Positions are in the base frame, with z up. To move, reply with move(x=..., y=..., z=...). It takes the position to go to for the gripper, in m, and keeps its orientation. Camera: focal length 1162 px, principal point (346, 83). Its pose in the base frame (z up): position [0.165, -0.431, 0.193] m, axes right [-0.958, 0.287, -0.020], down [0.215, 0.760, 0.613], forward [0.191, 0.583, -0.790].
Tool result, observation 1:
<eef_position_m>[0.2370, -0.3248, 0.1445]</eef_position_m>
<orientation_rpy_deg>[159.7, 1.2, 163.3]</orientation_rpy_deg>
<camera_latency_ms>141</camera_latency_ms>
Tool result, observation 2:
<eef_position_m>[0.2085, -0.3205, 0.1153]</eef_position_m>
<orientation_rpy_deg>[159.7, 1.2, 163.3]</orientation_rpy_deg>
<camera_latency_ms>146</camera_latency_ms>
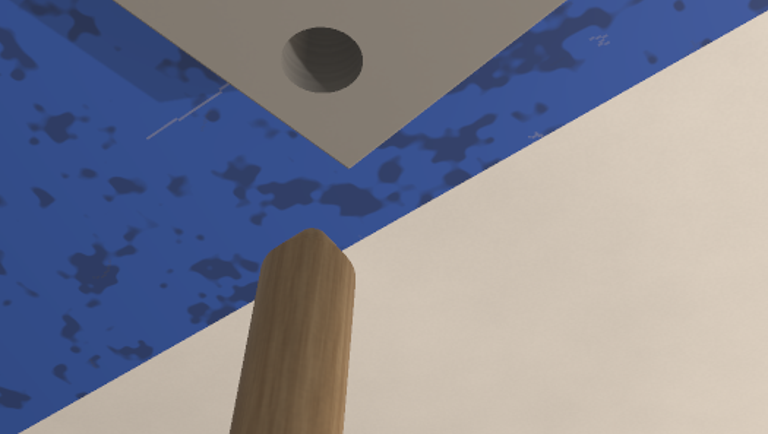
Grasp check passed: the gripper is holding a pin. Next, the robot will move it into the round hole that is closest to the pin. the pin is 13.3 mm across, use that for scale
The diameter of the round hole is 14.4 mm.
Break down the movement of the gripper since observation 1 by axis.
[-0.0285, 0.0043, -0.0292]
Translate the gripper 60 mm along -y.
move(x=0.2085, y=-0.3805, z=0.1153)
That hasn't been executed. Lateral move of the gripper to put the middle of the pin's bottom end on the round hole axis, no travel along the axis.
move(x=0.2089, y=-0.3204, z=0.1153)
